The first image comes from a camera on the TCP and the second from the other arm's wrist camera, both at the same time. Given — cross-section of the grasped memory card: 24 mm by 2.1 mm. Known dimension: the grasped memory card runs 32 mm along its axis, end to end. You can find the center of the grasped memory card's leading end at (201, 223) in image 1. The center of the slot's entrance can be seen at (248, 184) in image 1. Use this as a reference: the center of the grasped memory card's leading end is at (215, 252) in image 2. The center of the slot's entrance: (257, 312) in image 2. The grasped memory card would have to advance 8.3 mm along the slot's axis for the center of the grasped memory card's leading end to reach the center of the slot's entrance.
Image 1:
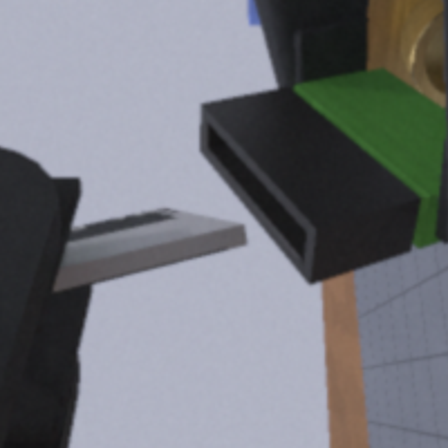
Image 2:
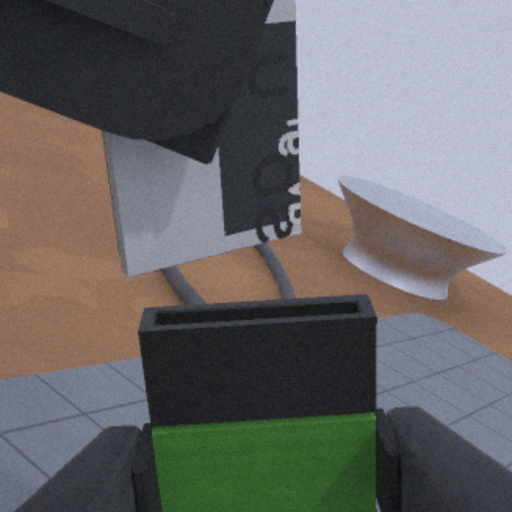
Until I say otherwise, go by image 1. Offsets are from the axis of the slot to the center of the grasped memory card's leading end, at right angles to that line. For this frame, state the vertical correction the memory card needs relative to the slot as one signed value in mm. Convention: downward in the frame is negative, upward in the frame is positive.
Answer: +3 mm
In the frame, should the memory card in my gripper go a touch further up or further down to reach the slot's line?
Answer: up
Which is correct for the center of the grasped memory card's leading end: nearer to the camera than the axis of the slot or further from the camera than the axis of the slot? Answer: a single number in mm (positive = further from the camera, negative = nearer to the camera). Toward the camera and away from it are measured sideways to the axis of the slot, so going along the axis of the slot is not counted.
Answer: -4
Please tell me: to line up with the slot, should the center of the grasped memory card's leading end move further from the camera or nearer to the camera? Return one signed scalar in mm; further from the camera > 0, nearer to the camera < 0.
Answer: 4
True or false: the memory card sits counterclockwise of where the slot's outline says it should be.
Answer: True.
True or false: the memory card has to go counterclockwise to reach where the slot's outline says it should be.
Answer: False.
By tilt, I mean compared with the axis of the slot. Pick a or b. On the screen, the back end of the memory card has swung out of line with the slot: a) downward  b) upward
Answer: b
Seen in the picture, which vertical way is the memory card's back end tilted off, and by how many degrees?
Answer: Up, 2°
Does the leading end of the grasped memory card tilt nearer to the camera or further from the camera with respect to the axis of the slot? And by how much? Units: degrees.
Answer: Further, 1°
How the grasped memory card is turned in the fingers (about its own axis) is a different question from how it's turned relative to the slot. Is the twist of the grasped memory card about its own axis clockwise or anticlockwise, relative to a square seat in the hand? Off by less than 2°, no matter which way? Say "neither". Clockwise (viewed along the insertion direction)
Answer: Anticlockwise
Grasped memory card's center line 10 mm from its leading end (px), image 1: (114, 243)
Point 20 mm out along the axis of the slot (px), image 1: (86, 225)
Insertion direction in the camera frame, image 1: [0.89, -0.18, 0.42]
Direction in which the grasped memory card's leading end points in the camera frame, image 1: [0.89, -0.15, 0.43]
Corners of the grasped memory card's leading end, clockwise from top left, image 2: (121, 272), (292, 229), (301, 234), (128, 278)
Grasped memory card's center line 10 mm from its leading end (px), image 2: (209, 172)
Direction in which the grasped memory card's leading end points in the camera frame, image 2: [0.03, 0.88, 0.47]
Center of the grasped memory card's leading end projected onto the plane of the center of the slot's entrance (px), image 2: (221, 314)
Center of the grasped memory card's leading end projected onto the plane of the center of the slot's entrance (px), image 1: (266, 205)
